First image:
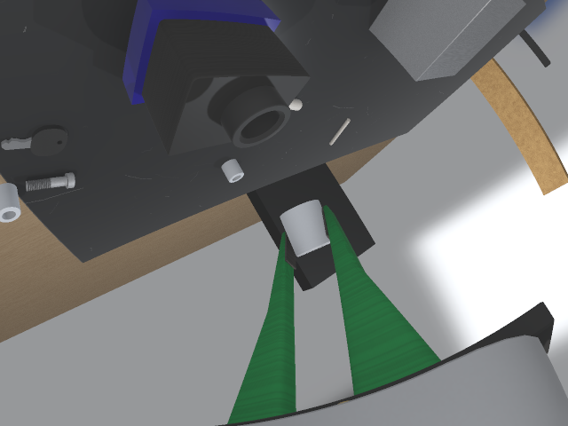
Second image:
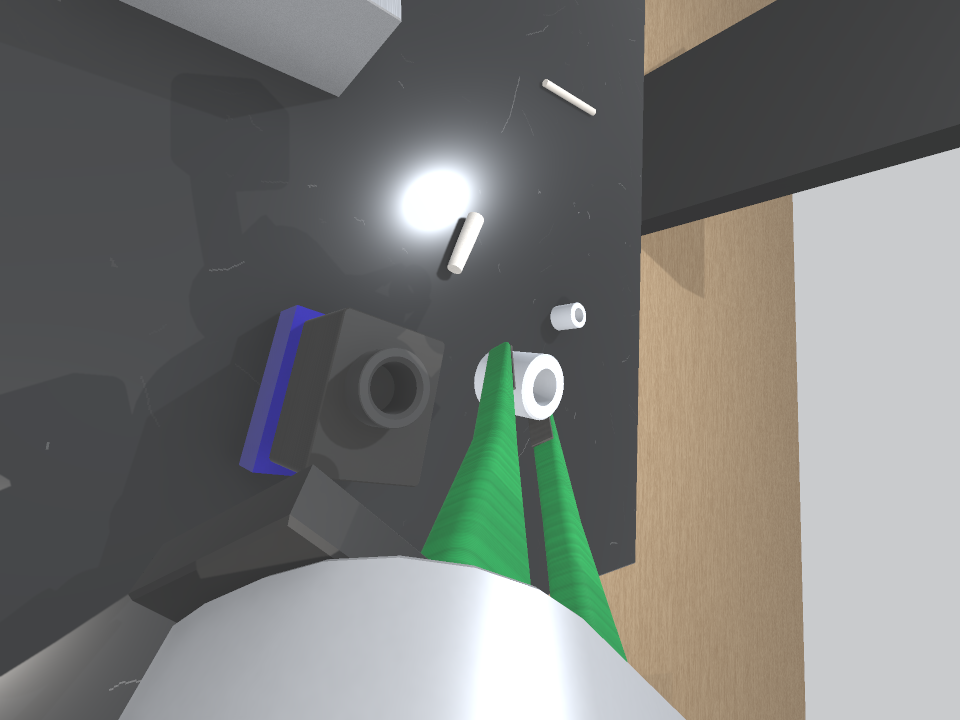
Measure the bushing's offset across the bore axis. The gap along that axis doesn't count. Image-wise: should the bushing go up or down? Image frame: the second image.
Down
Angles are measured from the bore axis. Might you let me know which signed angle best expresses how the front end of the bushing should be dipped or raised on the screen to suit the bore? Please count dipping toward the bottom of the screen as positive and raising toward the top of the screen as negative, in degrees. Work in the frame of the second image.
+7°
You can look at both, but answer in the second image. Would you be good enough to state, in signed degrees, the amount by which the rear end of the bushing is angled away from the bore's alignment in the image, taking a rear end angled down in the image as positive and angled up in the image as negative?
+7°
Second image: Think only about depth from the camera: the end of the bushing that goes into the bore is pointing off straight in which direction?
Toward the camera
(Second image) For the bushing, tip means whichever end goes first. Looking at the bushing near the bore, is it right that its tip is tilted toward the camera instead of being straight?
Yes
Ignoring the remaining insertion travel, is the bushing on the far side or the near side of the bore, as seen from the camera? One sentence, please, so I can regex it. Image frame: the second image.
It is on the far side.
